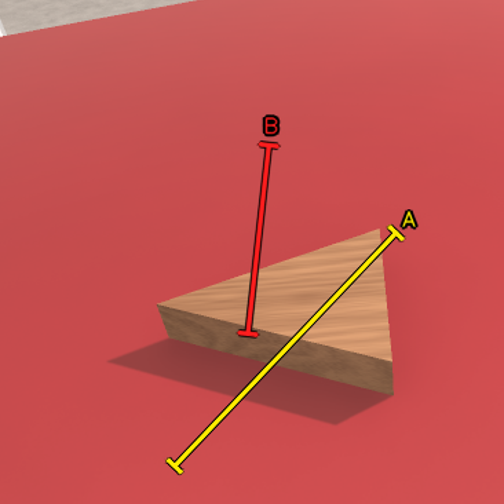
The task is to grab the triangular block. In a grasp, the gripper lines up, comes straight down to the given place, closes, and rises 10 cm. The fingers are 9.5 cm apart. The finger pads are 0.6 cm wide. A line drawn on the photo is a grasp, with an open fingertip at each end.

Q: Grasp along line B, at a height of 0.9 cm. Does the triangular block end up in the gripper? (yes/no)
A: no
